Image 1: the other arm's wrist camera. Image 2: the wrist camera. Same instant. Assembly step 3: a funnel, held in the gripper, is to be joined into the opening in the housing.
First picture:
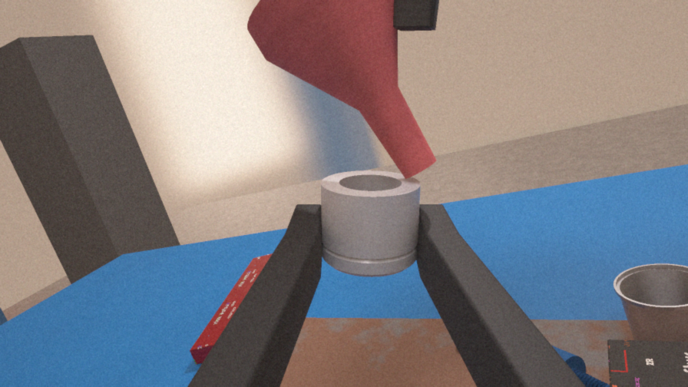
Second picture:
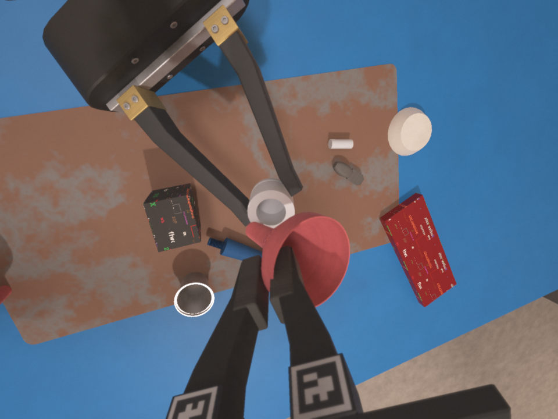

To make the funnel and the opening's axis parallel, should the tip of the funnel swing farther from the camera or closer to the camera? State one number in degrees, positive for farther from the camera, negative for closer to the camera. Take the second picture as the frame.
-15
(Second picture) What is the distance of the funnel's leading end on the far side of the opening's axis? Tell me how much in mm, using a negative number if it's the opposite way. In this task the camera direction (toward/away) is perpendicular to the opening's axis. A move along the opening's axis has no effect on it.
13
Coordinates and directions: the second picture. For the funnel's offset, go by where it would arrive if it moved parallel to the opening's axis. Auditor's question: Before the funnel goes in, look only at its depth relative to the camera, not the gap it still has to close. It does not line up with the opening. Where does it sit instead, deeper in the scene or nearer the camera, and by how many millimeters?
Deeper in the scene, 13 mm
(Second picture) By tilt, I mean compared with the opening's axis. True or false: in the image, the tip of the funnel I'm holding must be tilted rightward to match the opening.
True
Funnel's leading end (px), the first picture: (420, 169)
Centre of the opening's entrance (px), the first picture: (370, 182)
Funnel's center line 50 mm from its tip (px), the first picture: (341, 37)
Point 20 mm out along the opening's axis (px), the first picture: (371, 121)
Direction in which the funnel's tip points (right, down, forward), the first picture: [0.52, 0.85, 0.08]
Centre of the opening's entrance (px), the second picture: (271, 212)
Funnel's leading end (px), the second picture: (253, 230)
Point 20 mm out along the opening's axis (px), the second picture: (270, 226)
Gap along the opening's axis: 4 mm
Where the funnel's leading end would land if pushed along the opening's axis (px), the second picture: (253, 227)
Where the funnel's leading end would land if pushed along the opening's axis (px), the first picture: (420, 180)
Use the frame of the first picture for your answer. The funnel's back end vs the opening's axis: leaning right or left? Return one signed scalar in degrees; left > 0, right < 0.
33
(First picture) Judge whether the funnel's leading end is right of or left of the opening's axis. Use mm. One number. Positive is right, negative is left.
16
